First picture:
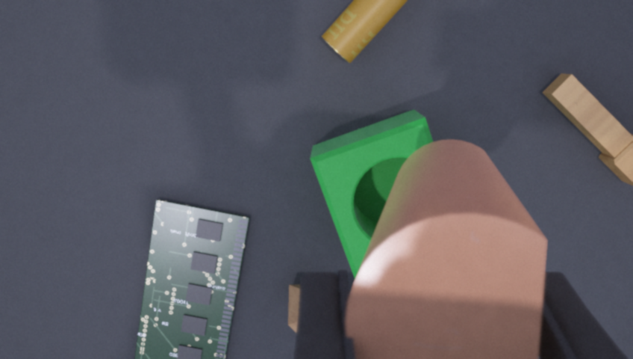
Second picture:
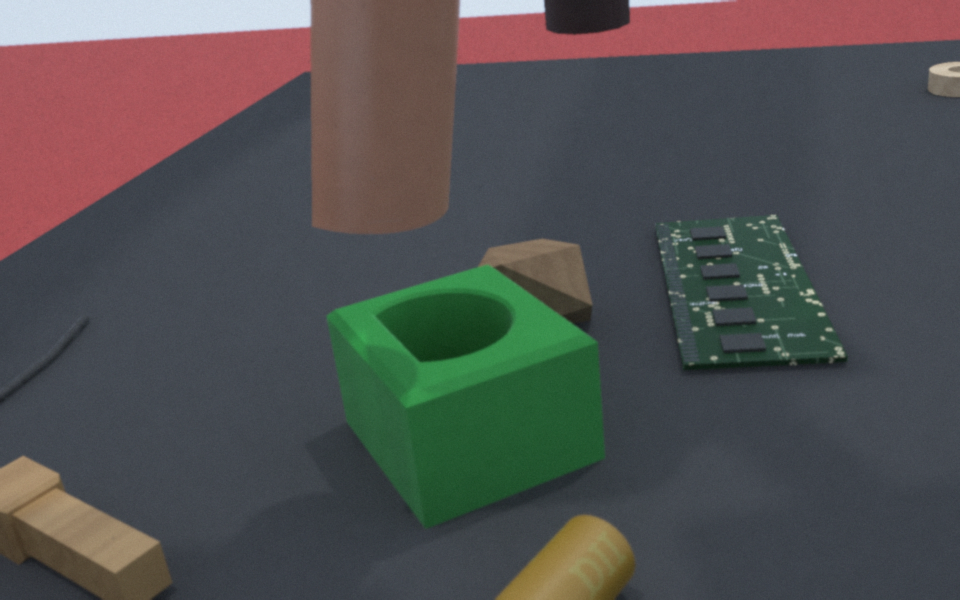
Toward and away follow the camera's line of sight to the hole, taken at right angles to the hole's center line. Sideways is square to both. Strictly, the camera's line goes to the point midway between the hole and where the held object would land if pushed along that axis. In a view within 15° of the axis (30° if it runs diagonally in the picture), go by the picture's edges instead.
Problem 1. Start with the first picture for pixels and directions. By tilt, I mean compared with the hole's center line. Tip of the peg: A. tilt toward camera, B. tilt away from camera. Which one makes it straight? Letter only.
A
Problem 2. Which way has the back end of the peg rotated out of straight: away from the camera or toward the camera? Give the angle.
Toward the camera, 8°
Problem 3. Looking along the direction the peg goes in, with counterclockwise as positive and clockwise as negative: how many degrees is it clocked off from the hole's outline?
-20°
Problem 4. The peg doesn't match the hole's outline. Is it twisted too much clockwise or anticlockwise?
clockwise
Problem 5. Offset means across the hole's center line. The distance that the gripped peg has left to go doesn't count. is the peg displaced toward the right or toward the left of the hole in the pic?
toward the right
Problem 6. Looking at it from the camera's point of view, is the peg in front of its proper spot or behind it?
front
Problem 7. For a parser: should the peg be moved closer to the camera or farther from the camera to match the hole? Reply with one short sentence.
It should be moved farther from the camera.
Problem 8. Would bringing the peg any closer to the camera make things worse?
Yes
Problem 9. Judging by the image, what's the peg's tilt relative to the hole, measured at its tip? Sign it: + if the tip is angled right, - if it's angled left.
7°
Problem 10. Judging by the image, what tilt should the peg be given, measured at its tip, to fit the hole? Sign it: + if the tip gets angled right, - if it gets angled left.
-7°
